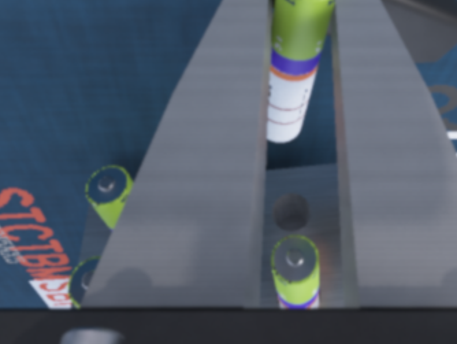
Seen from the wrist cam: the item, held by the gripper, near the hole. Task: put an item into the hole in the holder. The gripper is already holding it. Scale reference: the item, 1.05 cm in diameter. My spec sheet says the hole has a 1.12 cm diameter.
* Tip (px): (278, 123)
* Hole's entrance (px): (291, 211)
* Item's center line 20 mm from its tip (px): (290, 67)
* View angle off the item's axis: 35°
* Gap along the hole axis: 42.2 mm
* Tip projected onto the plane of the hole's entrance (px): (286, 200)
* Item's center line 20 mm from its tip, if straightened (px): (272, 70)

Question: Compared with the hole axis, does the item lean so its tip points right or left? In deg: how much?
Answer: 10° left

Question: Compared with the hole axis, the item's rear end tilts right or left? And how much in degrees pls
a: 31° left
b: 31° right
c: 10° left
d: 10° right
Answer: d

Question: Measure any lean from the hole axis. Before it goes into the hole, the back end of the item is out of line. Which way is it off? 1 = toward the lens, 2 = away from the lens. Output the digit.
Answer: 2

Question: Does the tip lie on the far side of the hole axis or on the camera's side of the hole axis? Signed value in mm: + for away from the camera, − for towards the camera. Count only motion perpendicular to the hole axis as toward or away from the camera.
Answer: 3.6
